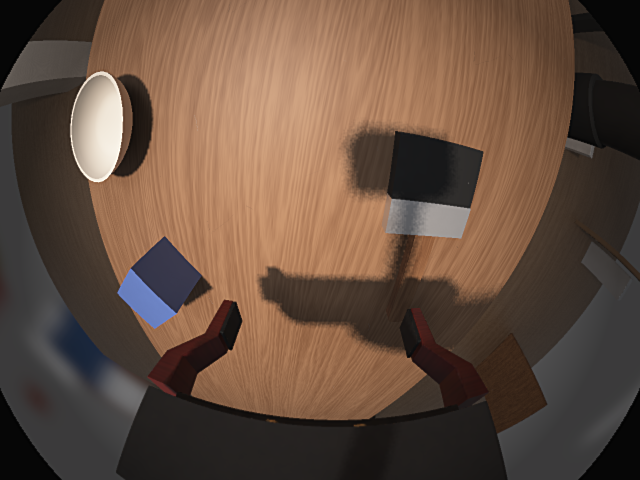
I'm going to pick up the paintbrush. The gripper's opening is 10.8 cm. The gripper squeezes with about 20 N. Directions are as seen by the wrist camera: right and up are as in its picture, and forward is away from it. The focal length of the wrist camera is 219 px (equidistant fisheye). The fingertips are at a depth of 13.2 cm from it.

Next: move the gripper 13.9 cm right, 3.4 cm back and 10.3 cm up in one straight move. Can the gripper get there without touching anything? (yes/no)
yes

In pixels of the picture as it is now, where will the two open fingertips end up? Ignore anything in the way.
(466, 144) and (557, 177)

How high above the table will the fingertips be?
3.2 cm

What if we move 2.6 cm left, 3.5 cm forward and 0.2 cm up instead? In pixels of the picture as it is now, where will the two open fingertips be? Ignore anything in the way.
(225, 293) and (356, 302)

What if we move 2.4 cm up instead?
(237, 276) and (405, 283)
